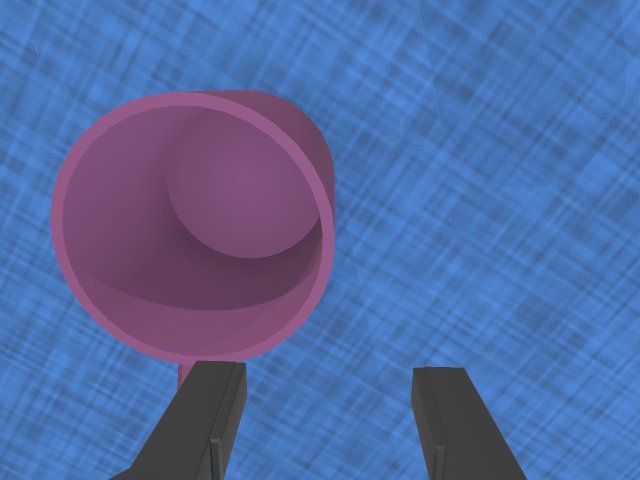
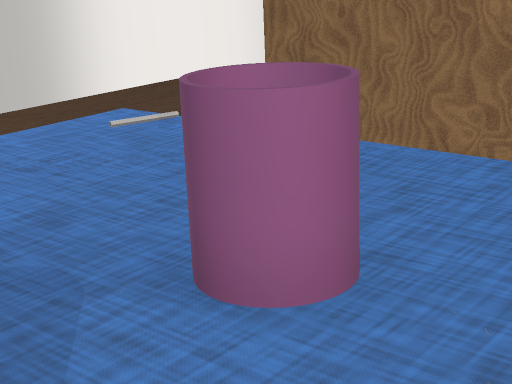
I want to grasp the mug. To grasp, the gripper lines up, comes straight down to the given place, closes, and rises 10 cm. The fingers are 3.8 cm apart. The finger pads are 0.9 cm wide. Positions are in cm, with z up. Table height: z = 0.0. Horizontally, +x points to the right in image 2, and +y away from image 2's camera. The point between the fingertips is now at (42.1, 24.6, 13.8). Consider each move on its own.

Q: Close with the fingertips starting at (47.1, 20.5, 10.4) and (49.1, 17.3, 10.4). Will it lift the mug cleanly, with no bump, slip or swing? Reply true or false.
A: false

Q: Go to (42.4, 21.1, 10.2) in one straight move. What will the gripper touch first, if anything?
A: Nothing

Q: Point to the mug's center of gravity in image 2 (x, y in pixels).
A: (276, 187)
